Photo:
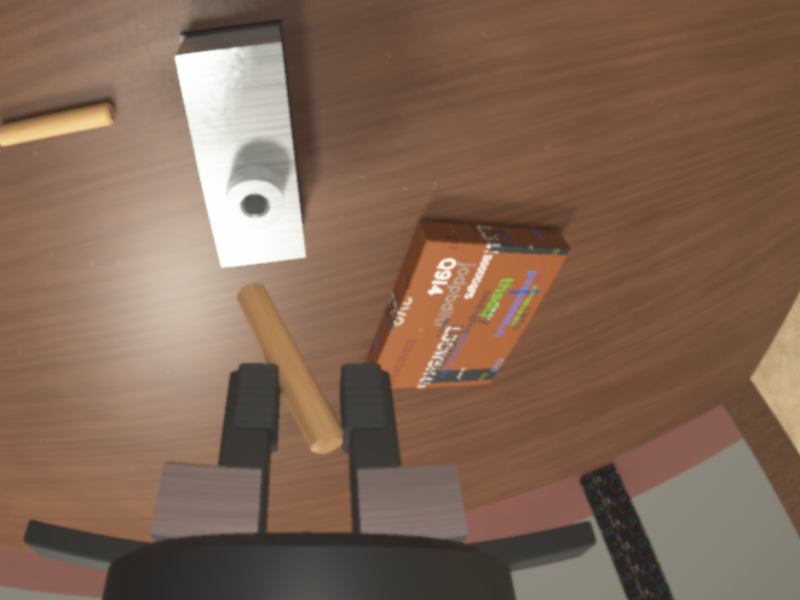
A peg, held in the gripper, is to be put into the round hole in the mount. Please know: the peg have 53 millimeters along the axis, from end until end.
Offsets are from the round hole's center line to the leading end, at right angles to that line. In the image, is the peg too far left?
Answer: Yes
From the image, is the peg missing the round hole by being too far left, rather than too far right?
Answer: Yes
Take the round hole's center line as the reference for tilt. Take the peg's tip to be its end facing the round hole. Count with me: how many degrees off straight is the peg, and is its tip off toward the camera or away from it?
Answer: 3 degrees, toward the camera.
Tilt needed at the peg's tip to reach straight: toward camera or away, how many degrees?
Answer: Away, 3°
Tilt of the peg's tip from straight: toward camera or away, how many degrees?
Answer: Toward, 3°
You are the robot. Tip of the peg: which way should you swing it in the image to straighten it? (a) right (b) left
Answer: a
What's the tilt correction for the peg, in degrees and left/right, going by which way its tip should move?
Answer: 19° right
